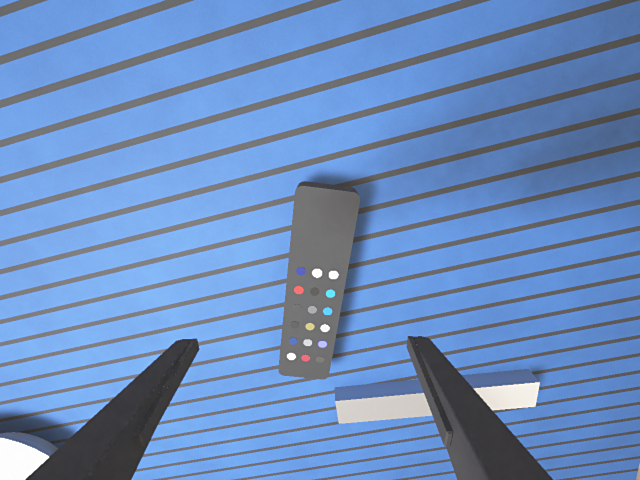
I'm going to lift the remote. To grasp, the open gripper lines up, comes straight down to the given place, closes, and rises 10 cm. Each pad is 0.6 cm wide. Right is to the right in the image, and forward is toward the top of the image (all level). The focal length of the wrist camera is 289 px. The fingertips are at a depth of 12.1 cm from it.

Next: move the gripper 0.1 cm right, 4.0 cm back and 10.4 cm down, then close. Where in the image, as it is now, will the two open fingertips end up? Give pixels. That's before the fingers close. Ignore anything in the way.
[258, 292] and [366, 290]

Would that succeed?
Yes.
